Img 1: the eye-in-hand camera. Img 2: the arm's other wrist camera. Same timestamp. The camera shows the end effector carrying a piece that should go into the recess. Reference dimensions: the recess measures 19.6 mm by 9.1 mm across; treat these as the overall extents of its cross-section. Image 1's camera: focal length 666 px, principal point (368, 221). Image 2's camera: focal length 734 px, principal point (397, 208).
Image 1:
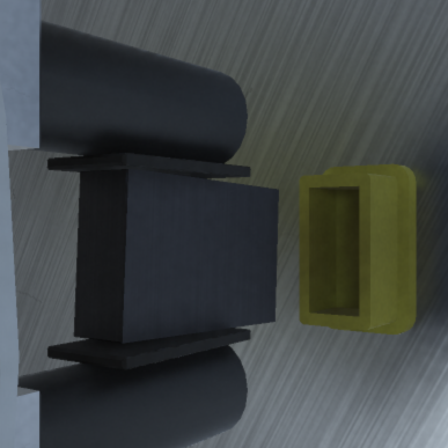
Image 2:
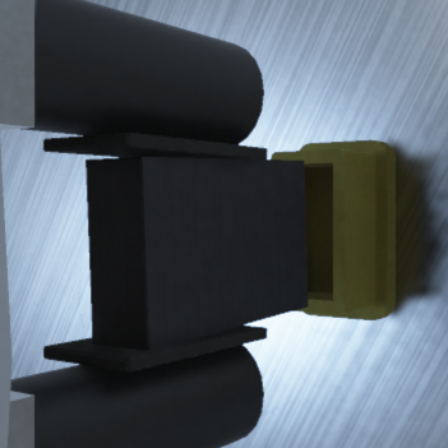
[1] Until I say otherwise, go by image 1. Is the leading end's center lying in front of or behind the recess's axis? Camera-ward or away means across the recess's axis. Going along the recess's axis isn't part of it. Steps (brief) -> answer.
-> Image 1: leading end at (256, 254), recess at (333, 250)
Image 2: leading end at (282, 233), recess at (306, 231)
Let g be the gap along the axis, d the offset away from image 1's camera, and s the offset downward in image 1
s ≈ -0.2 mm
In image 1 it looks 10.9 mm out along the axis: 0.54 g + 0.84 d = 10.9
In image 2 it looks 3.1 mm out along the axis: 0.58 g - 0.82 d + 0.02 s = 3.1
Solving: g = 12.4 mm, d = 5.0 mm
Answer: behind

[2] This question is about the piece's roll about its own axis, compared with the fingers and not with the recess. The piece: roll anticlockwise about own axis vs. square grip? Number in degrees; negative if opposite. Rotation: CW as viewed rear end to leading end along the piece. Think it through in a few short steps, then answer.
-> Across its leading end, its midline runs from (254, 319) to (257, 190)
Square in the fingers, that would run from (254, 319) to (257, 190)
So it's rolled about 0°
Answer: 0

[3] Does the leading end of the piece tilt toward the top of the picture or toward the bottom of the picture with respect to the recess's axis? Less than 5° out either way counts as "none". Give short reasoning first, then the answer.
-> Leading end at (256, 254)
20 mm back along its center line: (143, 254)
If it were straight, that would be at (143, 262)
The difference has a component of 7.8 px toward the top of the picture
At about 8.76 px/mm, that's 7.8 / 8.76 = 0.9 mm
Its rear end leans asin(0.9 / 20) = 3° that way, so its leading end points toward the bottom of the picture
Answer: none

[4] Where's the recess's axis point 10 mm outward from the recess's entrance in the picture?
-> (294, 253)

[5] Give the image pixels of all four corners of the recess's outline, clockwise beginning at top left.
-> (309, 187), (359, 186), (359, 316), (309, 312)

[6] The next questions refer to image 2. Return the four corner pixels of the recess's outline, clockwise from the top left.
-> (281, 164), (332, 162), (332, 300), (281, 297)

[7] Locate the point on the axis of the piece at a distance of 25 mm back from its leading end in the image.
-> (123, 252)

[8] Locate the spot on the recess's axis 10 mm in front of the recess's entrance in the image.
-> (262, 233)

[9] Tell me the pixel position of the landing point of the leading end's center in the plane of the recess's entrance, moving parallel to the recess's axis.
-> (335, 230)

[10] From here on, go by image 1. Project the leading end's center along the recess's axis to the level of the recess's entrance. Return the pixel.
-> (306, 251)
